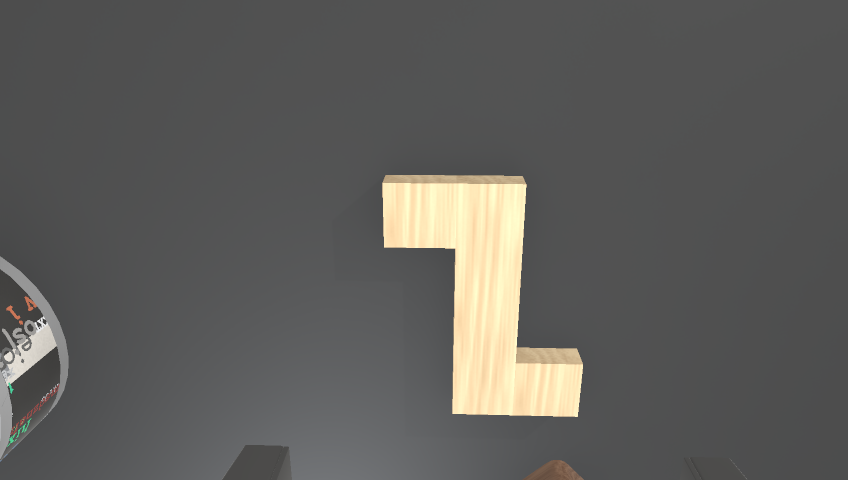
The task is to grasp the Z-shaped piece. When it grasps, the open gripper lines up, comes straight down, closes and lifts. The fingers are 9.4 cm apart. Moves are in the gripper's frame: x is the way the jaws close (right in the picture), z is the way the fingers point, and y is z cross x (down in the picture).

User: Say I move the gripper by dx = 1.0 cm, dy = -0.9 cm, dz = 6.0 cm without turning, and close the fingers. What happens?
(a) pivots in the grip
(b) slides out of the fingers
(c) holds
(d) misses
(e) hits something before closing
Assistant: c

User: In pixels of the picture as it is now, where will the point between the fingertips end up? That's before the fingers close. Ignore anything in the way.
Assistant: (505, 322)

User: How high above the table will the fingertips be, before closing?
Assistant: 0.7 cm
